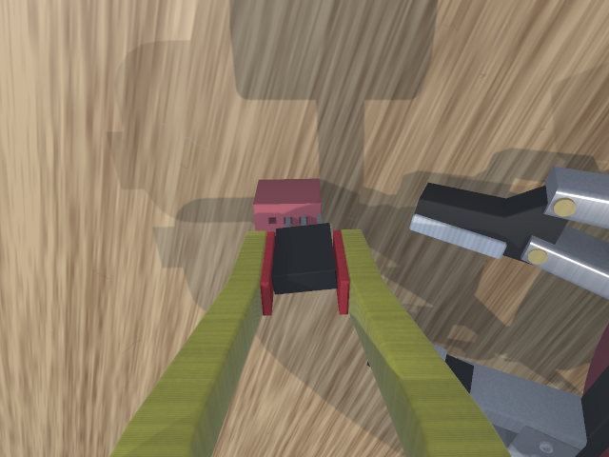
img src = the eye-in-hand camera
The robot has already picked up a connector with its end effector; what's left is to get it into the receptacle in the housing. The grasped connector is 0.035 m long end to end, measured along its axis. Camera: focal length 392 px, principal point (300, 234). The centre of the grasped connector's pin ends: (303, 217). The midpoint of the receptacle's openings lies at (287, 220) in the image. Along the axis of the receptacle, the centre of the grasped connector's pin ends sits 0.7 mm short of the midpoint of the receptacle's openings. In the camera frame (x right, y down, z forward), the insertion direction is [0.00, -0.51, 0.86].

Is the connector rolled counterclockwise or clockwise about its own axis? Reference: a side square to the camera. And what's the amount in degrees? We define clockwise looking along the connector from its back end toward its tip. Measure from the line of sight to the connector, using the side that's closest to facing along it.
counterclockwise, 6 degrees

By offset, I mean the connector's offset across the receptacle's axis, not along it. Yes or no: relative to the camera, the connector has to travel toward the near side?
No

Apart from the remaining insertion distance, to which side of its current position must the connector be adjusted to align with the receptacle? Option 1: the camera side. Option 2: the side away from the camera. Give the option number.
2

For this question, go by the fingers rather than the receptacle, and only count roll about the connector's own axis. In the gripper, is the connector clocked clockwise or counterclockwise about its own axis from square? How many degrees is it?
counterclockwise, 6 degrees

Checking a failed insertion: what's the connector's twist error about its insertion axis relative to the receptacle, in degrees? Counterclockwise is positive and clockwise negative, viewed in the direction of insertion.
6°

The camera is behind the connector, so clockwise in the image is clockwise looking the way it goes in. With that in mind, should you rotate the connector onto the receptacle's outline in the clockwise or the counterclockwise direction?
Rotate it in the clockwise direction.

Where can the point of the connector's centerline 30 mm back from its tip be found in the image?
(304, 271)

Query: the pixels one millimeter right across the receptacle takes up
3.0

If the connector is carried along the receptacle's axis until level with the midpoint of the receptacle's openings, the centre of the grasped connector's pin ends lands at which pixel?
(303, 216)

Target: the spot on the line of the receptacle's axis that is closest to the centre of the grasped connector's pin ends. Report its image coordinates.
(287, 221)

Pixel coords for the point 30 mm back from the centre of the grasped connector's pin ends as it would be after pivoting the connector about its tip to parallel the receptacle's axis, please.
(304, 272)
